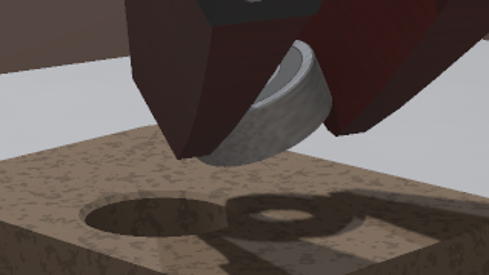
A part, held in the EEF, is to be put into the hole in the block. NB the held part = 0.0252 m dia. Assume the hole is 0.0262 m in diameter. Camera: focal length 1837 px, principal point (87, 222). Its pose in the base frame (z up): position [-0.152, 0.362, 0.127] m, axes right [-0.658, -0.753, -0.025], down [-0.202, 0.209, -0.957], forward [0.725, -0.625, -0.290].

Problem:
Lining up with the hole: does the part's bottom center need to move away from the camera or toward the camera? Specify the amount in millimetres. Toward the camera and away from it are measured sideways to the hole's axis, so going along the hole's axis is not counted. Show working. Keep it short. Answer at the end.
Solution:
Bottom at (261, 123), hole at (160, 212)
Gap along the axis ≈ 15.0 mm
Pushed straight in, it lands at (261, 207)
Its miss has a component of 4.1 px away from the camera
Scale that way ≈ 1.65 px/mm
Offset = 4.1 / 1.65 = 2.5 mm
Answer: 2.5 mm toward
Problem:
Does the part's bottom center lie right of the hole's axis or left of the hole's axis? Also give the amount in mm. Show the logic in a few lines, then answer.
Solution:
Bottom at (261, 123), hole at (160, 212)
Gap along the axis ≈ 15.0 mm
Pushed straight in, it lands at (261, 207)
Its miss has a component of 101.1 px right
Scale that way ≈ 5.81 px/mm
Offset = 101.1 / 5.81 = 17.4 mm
Answer: 17.4 mm right
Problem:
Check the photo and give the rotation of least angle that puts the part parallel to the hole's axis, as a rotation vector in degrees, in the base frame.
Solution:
[25, -5, 0]
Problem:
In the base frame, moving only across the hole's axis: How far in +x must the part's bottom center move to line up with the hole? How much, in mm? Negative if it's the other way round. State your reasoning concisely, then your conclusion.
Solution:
Move right ≈ -17.4 mm, along [-0.70, -0.71, 0.00]
Move away from the camera ≈ -2.5 mm, along [0.71, -0.70, 0.00]
x: -17.4 × -0.7 + -2.5 × 0.71 = 10.4 mm
Answer: 10.4
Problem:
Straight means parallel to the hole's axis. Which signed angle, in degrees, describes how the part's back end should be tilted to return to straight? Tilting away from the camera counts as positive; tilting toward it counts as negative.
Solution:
+15°
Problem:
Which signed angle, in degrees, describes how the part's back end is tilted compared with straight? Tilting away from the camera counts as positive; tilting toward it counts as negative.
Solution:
-15°
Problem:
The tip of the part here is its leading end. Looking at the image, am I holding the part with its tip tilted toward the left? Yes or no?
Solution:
No
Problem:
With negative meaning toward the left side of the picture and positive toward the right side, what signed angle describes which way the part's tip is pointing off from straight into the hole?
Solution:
+21°
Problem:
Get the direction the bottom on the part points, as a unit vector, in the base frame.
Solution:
[-0.08, -0.42, -0.90]
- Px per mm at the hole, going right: 5.8
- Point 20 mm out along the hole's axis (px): (159, 99)
